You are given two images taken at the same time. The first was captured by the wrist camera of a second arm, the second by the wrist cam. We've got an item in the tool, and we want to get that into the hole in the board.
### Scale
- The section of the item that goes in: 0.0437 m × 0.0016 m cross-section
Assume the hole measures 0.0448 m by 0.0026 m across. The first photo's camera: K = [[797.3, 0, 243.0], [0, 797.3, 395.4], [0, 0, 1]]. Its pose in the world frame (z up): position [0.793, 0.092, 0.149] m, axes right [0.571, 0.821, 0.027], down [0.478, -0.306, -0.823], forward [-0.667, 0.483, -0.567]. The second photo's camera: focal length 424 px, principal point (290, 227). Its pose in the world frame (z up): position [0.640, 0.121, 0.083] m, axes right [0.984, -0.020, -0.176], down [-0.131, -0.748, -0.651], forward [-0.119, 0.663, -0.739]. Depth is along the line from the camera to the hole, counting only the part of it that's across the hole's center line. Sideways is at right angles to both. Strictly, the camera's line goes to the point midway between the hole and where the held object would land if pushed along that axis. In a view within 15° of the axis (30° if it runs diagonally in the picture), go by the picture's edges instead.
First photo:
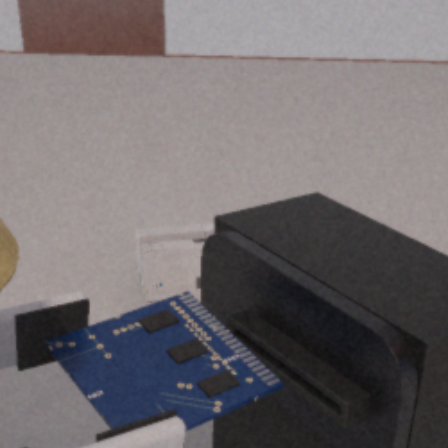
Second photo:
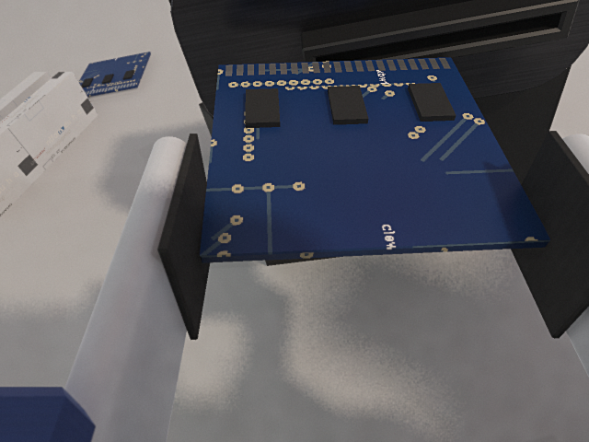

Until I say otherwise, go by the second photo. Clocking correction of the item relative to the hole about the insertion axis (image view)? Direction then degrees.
CCW 10 deg
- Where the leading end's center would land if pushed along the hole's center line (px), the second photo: (334, 59)
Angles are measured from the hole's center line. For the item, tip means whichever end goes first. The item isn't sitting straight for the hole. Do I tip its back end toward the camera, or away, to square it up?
Toward
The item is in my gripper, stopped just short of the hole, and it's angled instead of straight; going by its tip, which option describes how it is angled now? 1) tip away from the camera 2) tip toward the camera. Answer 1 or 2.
2
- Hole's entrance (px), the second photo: (434, 44)
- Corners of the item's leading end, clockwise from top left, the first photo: (188, 291), (283, 382), (282, 387), (188, 295)
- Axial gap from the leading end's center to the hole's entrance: 1.8 mm
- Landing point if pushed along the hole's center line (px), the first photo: (238, 334)
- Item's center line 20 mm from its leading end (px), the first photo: (169, 362)
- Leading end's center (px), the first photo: (233, 336)
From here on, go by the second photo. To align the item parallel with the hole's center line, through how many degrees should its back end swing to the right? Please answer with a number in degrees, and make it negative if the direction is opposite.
0
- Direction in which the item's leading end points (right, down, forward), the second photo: [-0.05, -0.78, 0.63]
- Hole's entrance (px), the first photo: (281, 368)
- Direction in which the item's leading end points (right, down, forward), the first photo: [0.81, -0.36, 0.47]
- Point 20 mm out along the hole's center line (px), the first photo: (214, 392)
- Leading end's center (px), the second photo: (335, 64)
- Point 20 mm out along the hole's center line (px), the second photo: (466, 103)
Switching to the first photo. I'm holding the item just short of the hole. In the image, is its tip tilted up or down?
Up
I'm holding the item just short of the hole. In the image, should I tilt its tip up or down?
Down
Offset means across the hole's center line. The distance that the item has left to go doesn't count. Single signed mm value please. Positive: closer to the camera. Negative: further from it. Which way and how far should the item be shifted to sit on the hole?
14.7
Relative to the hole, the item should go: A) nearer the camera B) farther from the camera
A
